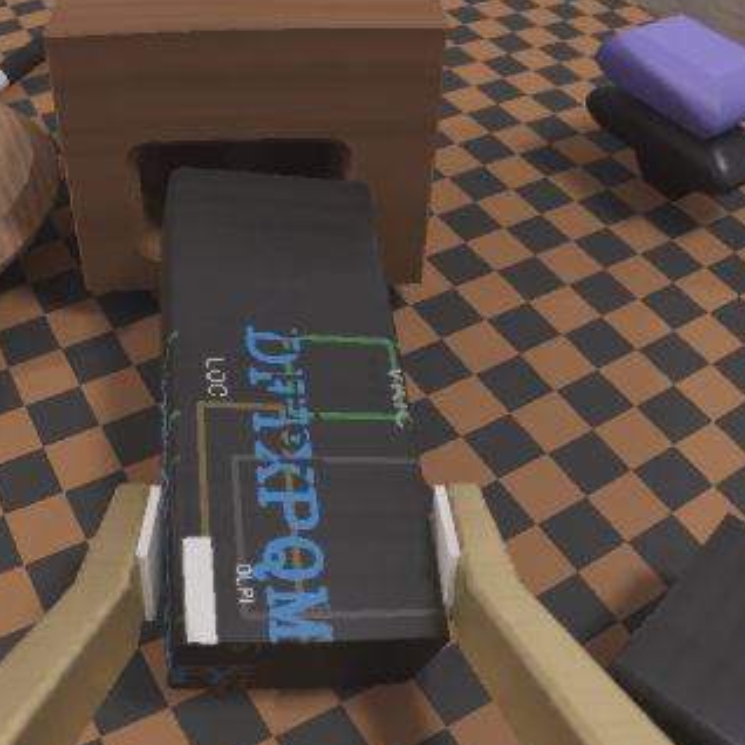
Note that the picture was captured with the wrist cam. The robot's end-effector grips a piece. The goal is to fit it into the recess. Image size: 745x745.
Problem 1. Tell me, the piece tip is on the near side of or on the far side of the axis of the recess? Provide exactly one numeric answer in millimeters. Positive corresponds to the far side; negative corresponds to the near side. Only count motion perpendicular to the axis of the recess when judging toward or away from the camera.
0.9

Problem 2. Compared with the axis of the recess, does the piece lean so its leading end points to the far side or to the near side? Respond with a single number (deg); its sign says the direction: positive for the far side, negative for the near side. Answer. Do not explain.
-8.9

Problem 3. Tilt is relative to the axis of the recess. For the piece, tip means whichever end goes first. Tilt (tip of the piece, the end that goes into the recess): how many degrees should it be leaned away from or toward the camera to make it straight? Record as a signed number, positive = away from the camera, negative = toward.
8.9°

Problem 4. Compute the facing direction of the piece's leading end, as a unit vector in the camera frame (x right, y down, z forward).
[-0.09, -0.78, 0.62]

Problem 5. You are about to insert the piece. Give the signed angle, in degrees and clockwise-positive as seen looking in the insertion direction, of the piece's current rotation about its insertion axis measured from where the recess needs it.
+10.9°

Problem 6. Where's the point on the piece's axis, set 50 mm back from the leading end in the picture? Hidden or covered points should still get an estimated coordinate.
(287,492)

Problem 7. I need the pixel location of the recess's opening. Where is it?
(241,202)

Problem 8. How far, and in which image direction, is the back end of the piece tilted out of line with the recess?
3.6° to the right

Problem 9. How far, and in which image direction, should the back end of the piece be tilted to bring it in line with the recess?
3.6° to the left

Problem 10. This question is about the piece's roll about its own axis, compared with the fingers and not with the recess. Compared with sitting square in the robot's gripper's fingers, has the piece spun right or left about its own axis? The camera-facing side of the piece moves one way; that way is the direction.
Right

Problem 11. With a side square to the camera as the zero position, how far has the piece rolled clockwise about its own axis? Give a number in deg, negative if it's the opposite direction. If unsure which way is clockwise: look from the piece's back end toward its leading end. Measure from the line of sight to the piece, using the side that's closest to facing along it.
13.5

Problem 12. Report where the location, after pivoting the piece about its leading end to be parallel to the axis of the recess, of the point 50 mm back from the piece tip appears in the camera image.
(264,460)

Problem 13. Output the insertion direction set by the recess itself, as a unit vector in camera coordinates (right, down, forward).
[-0.03, -0.68, 0.74]

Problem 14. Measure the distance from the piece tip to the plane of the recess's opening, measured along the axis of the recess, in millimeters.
2.7 mm

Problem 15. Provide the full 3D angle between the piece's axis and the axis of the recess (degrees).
9.5°
